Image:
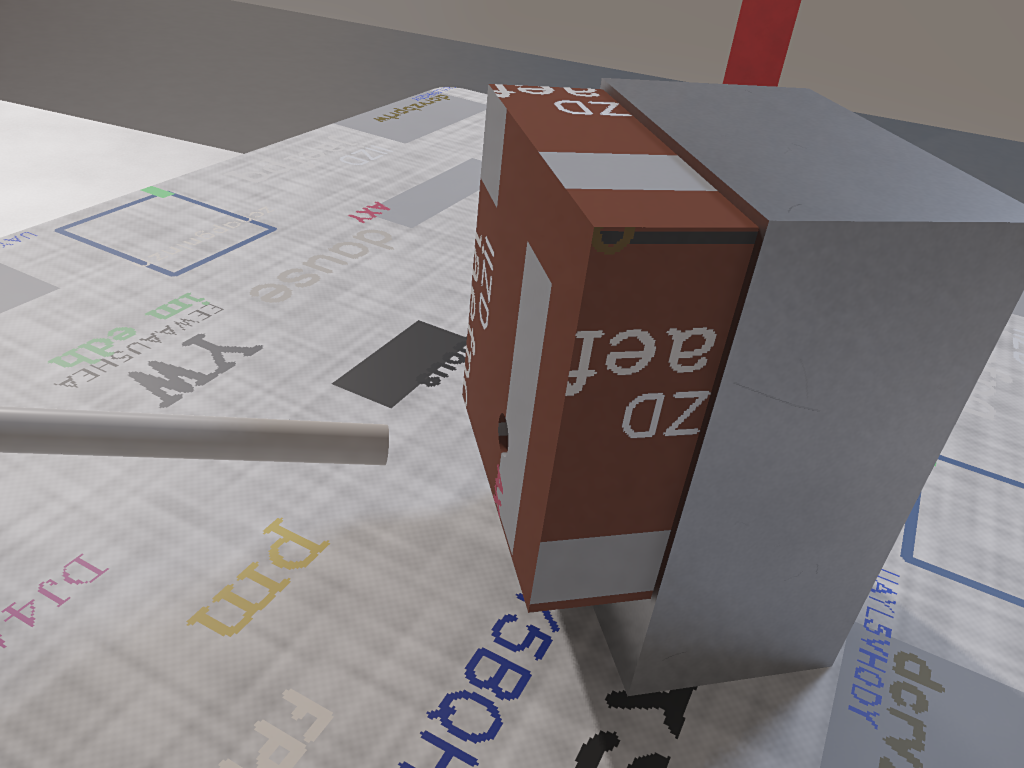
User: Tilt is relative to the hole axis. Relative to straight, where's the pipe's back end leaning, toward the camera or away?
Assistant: It's leaning toward the camera.

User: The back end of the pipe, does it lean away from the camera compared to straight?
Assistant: No

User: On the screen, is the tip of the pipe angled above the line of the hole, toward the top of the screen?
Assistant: No

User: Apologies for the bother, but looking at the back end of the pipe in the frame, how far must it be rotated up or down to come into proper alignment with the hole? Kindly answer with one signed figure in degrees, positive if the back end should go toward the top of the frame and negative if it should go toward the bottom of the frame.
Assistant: -6°

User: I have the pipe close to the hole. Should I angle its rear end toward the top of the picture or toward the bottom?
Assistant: Bottom
